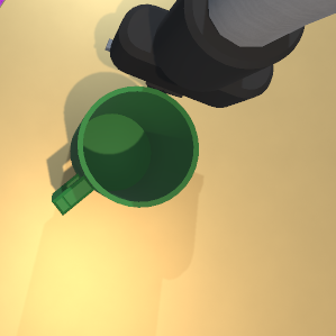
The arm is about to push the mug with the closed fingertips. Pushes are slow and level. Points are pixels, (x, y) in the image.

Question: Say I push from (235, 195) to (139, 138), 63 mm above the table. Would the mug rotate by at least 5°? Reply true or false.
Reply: true
